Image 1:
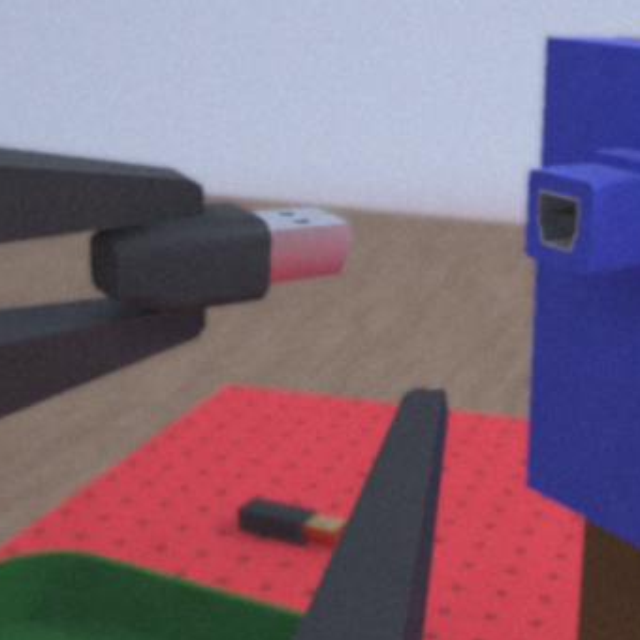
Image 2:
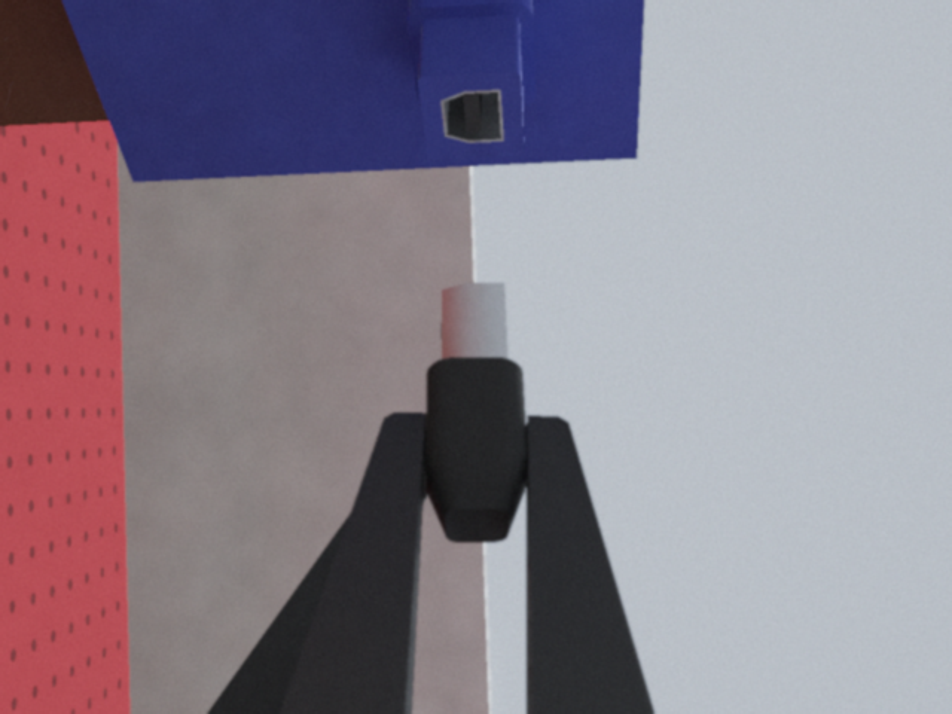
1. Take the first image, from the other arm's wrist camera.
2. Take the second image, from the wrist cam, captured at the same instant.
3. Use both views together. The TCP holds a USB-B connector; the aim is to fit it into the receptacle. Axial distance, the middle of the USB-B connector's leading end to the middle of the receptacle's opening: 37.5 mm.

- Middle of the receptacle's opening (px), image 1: (557, 221)
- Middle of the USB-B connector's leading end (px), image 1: (331, 241)
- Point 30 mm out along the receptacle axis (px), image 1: (391, 243)
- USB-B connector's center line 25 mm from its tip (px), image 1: (144, 262)
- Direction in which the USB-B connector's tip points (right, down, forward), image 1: [0.69, -0.16, 0.71]
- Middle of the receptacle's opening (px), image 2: (472, 117)
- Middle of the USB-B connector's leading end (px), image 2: (472, 303)
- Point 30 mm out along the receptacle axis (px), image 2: (470, 273)
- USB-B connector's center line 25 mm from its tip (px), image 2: (476, 486)
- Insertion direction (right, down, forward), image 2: [0.01, -0.77, 0.64]
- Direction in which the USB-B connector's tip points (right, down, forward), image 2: [-0.02, -0.79, 0.61]
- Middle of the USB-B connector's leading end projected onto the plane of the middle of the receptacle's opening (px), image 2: (475, 101)
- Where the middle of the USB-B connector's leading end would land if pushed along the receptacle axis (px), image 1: (546, 214)

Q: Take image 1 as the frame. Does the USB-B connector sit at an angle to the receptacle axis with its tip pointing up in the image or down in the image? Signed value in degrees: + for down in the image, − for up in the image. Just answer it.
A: 1

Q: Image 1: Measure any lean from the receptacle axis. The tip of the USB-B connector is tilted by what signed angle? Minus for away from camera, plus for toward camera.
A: -2°

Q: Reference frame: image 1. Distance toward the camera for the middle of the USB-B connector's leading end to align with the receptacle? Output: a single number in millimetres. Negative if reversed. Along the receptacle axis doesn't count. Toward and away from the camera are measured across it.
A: 2.5

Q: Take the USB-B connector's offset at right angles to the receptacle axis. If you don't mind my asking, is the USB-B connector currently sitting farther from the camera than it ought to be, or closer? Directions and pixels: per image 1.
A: farther

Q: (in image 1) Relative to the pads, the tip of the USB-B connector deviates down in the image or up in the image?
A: Down
